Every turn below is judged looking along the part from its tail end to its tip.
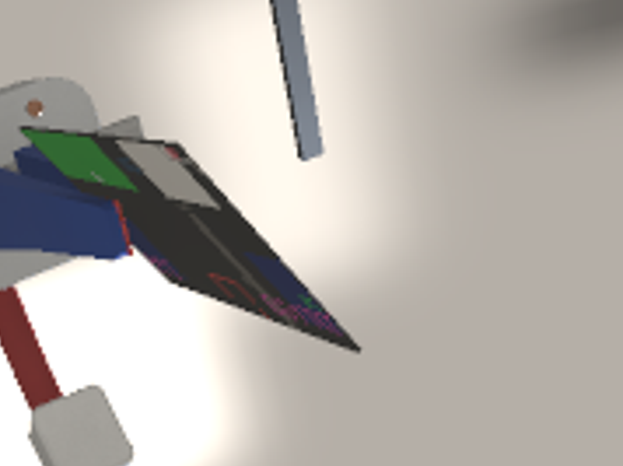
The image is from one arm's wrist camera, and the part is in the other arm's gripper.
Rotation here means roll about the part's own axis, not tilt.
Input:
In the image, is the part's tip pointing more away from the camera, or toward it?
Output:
Toward
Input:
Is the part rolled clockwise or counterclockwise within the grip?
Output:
Clockwise
